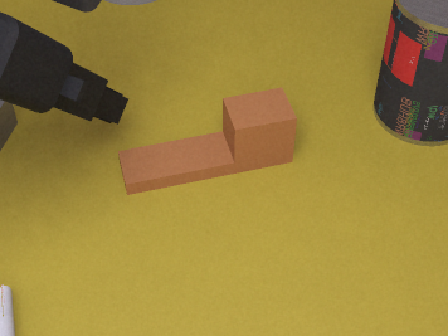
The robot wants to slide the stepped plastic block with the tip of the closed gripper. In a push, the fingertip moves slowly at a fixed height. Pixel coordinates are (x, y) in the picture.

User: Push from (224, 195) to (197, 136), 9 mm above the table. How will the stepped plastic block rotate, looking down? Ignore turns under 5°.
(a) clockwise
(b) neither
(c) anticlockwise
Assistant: a
